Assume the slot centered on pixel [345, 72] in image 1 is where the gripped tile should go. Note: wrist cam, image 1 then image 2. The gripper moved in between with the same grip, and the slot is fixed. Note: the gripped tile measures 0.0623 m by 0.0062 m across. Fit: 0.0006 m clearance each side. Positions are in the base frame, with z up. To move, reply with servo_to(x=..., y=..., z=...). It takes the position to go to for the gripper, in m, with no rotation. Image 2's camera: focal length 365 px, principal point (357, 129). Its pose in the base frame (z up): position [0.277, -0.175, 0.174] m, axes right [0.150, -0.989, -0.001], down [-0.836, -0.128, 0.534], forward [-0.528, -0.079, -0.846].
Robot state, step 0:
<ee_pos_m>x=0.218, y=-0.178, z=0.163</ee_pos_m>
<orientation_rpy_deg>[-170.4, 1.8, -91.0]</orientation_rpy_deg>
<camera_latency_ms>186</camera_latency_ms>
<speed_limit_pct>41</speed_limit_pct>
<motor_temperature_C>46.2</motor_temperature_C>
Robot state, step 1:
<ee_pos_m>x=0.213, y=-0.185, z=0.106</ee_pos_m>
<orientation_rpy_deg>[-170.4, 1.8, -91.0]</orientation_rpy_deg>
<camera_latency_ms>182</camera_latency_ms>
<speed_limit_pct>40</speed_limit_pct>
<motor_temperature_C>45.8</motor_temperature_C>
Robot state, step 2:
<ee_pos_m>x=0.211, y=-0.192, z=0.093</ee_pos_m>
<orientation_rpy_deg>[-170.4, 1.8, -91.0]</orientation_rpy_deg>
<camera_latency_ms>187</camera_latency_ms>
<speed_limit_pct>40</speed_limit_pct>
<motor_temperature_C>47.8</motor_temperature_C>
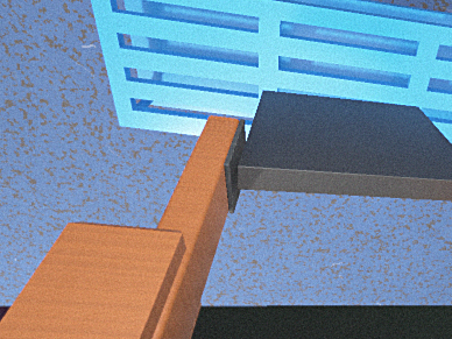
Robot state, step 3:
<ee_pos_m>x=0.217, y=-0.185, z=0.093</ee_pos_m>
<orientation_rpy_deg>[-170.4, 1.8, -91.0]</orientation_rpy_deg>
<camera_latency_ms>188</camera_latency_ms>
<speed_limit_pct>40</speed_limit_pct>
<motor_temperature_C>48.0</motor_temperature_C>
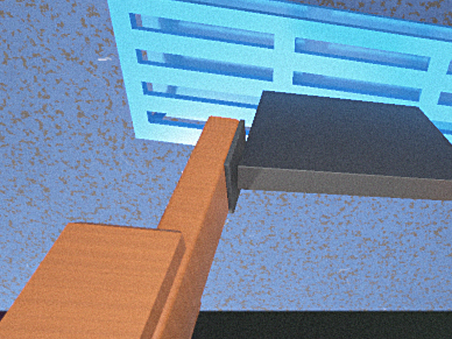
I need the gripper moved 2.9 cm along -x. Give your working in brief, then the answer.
Now at x=0.217, y=-0.185, z=0.093
Move by x=-0.029, y=0.000, z=0.000
x: 0.217 - 0.029 = 0.188
y: -0.185 + 0.000 = -0.185
z: 0.093 + 0.000 = 0.093
Final answer: servo_to(x=0.188, y=-0.185, z=0.093)
